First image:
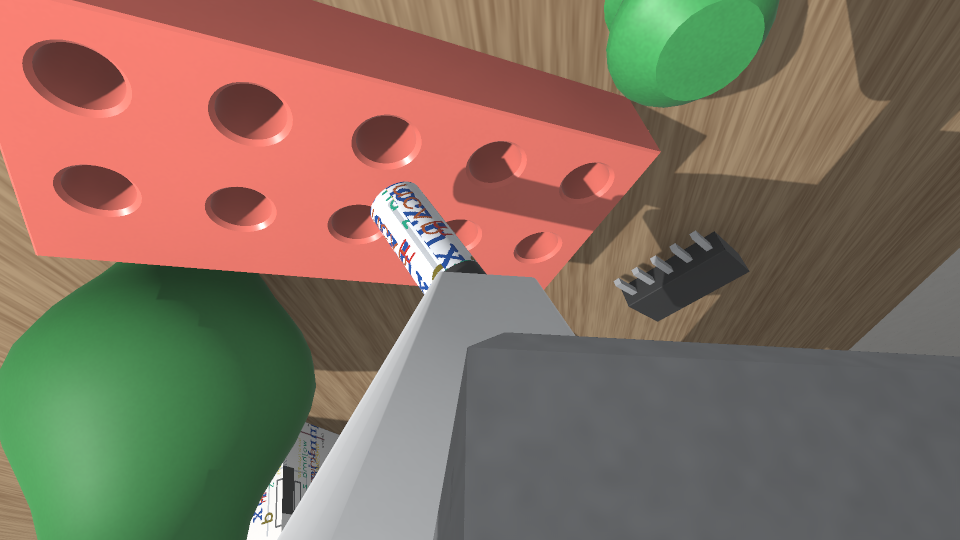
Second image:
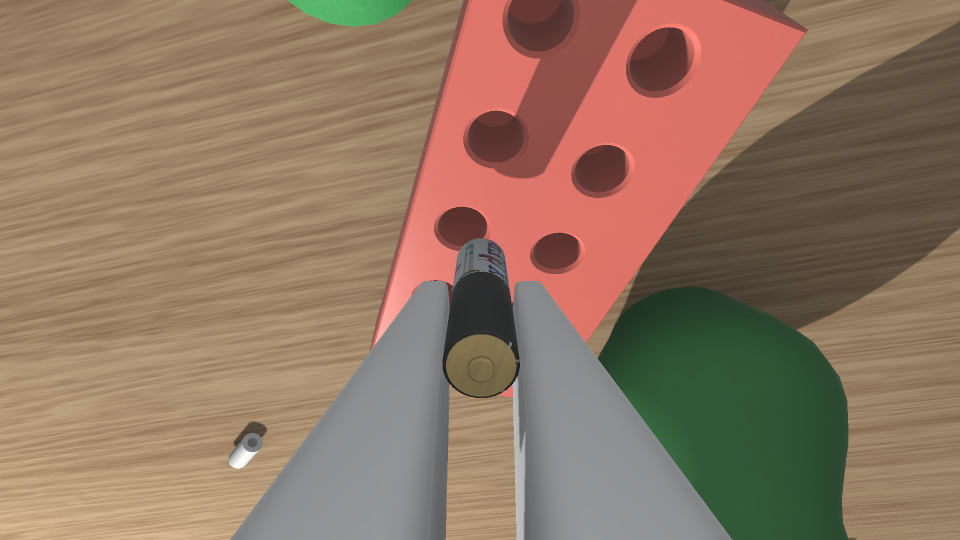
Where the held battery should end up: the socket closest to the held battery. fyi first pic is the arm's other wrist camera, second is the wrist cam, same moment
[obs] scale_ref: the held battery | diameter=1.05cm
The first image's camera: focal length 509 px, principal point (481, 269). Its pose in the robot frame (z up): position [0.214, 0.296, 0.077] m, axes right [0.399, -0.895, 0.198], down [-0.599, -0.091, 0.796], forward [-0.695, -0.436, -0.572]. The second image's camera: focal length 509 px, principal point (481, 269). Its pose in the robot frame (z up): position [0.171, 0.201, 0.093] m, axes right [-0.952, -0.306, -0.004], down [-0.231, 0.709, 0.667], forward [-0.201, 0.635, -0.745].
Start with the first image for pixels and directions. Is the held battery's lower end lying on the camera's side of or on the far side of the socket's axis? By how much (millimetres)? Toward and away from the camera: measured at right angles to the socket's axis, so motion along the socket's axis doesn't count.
far side, 4.4 mm

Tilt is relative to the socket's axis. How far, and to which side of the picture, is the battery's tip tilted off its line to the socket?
22° to the left

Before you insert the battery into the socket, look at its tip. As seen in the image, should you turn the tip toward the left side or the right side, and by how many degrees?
The right side, 22 degrees

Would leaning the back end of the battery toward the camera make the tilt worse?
No

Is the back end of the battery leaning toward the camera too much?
No
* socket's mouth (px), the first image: (387, 143)
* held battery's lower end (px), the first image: (395, 202)
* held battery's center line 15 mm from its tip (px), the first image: (435, 258)
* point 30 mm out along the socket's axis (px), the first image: (404, 266)
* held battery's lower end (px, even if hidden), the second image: (481, 261)
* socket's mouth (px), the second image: (462, 229)
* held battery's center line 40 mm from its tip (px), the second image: (481, 351)
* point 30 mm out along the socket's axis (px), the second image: (457, 325)
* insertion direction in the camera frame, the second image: [0.00, -0.67, 0.75]
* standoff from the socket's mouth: 11.5 mm
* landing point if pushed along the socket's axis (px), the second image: (481, 228)
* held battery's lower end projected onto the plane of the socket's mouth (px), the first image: (389, 161)

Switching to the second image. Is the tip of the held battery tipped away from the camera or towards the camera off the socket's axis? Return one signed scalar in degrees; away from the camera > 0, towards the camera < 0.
+22

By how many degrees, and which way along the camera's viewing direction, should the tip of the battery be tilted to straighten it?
22° toward the camera
